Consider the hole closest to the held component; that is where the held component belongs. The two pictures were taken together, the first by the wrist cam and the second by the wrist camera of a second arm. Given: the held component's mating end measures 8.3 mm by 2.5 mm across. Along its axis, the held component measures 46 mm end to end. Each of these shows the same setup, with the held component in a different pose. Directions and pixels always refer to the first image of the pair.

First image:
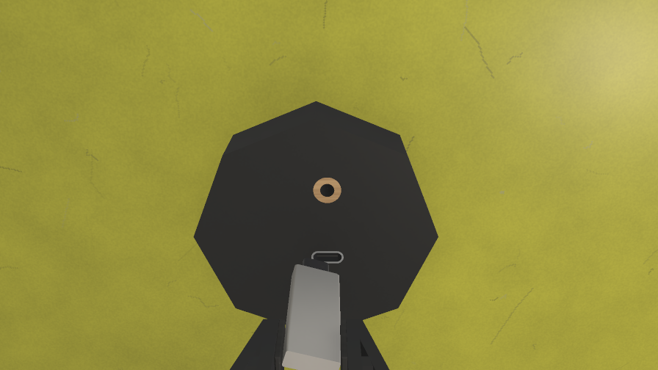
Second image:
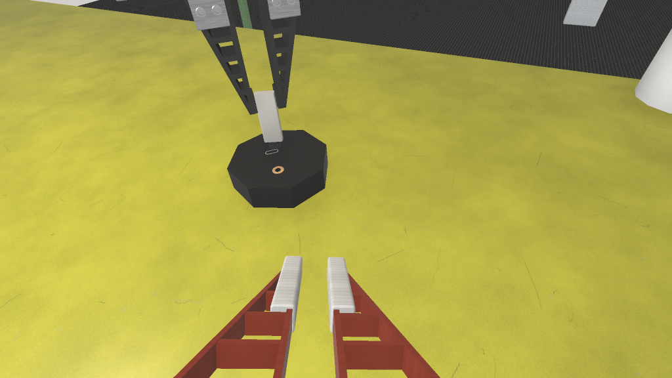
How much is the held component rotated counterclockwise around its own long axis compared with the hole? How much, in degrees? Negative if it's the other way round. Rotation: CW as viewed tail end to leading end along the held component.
-16

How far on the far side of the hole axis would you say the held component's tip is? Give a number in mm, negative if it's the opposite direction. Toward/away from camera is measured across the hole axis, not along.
0.8

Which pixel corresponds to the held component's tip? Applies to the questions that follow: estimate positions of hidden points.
[316, 263]

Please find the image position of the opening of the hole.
[327, 257]

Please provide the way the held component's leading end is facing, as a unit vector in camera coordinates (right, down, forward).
[0.00, -0.40, 0.92]

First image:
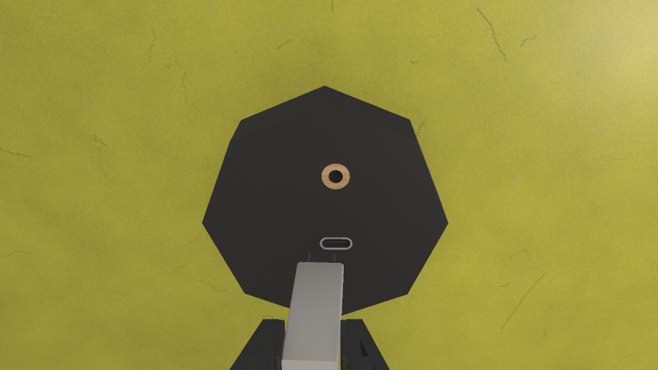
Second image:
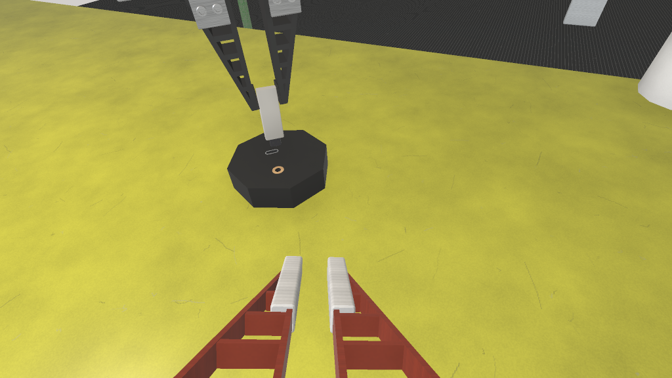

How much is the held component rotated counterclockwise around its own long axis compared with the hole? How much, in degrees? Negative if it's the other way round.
-1

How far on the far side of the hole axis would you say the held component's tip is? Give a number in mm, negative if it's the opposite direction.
2.1

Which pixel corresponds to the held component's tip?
[322, 254]

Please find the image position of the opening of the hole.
[336, 243]

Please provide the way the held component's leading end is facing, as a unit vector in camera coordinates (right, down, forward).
[0.05, -0.48, 0.88]

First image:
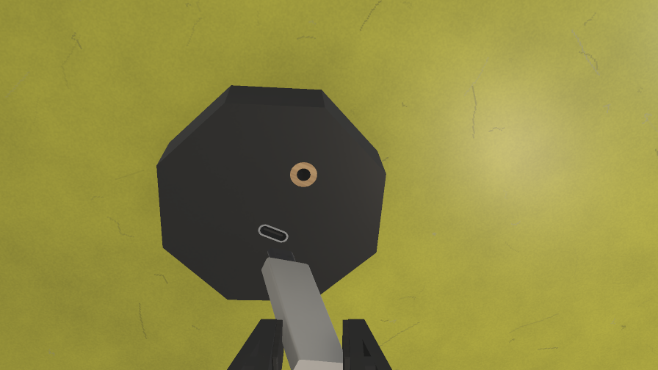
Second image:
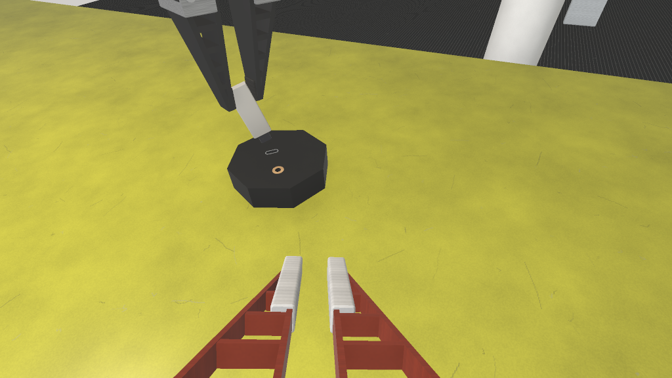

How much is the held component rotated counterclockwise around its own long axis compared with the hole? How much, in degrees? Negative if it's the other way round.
2

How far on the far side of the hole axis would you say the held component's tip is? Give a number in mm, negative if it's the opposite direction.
-0.6

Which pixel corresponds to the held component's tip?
[279, 252]

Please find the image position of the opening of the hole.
[273, 233]

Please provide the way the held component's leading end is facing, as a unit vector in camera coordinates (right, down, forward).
[-0.29, -0.51, 0.81]

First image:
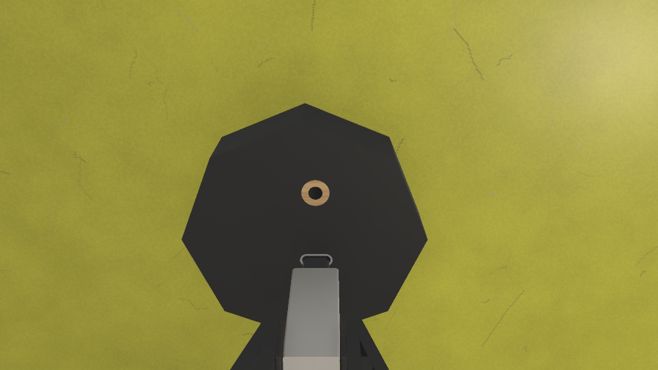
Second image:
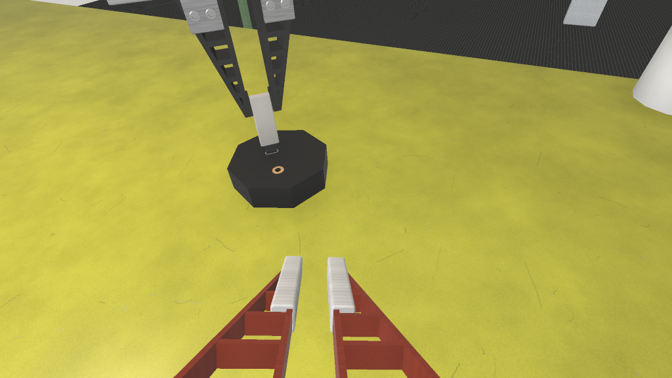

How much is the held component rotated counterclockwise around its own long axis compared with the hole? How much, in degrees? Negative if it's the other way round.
0

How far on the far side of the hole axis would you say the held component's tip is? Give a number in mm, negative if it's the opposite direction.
0.0

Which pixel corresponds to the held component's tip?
[316, 262]

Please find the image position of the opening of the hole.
[316, 260]

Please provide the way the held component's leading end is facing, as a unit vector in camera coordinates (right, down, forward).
[0.00, -0.41, 0.91]

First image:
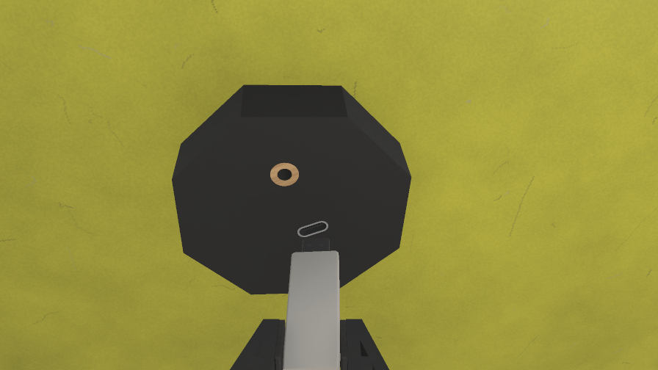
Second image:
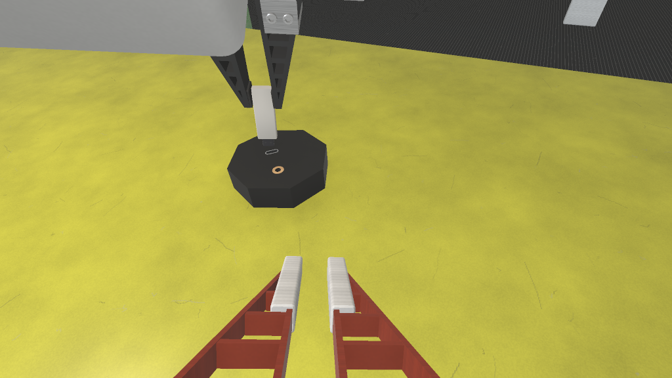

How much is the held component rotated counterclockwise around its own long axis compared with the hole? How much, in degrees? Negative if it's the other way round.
-16

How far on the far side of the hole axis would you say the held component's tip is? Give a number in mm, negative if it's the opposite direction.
-2.0

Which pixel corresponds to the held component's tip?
[316, 240]

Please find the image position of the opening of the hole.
[312, 229]

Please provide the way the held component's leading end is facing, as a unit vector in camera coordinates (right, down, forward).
[0.00, -0.62, 0.78]
